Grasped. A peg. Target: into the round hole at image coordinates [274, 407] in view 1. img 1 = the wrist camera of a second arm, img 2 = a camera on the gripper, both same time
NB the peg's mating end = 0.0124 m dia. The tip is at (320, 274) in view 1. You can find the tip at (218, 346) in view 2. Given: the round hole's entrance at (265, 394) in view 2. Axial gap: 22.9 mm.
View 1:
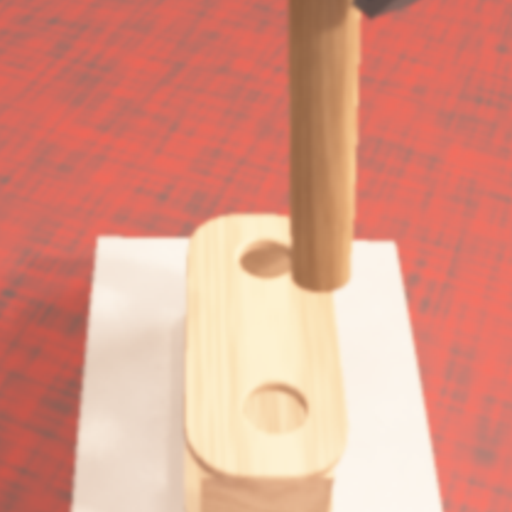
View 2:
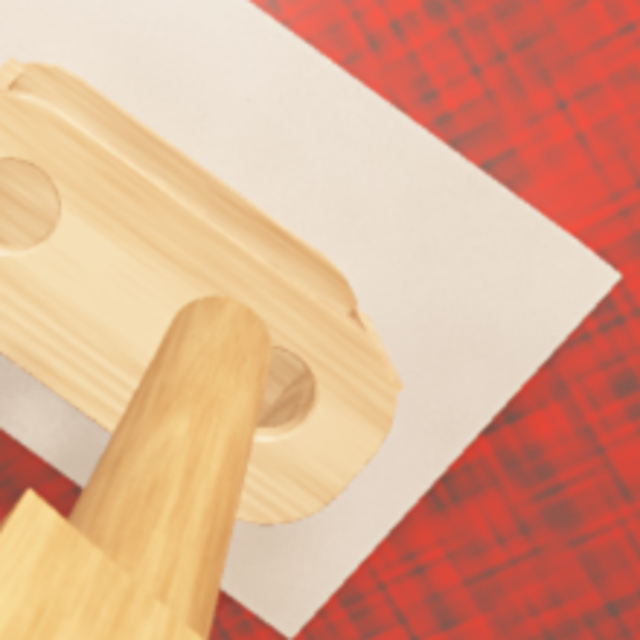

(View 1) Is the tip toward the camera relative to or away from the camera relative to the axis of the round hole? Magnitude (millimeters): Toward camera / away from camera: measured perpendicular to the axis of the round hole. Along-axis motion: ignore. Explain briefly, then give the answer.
View 1: tip at (320, 274), round hole at (274, 407)
View 2: tip at (218, 346), round hole at (265, 394)
Let g be the gap along the axis, d the offset away from view 1's camera, and s the offset to the right in view 1
s ≈ 6.1 mm
In view 1 it looks 27.4 mm out along the axis: 0.61 g + 0.79 d - 0.02 s = 27.4
In view 2 it looks -6.0 mm out along the axis: 0.43 g - 0.75 d - 0.5 s = -6.0
Solving: g = 23.0 mm, d = 17.1 mm
So: Away, 17.1 mm

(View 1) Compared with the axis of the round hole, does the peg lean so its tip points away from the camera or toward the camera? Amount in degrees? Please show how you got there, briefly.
If it were straight, the peg would be seen about 46° from end-on
It's seen about 54° from end-on
Its rear end leans 54 - 46 = 8° away from the camera, so its tip points toward the camera
So: Toward, 8°
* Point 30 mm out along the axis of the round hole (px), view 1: (285, 307)
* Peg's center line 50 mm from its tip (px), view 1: (323, 44)
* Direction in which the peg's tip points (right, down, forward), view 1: [0.01, 0.77, 0.64]
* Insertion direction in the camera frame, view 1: [-0.07, 0.65, 0.75]
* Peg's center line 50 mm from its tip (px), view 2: (129, 587)
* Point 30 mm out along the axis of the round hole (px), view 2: (289, 511)
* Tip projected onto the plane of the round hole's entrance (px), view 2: (211, 281)
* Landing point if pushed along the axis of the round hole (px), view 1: (310, 349)
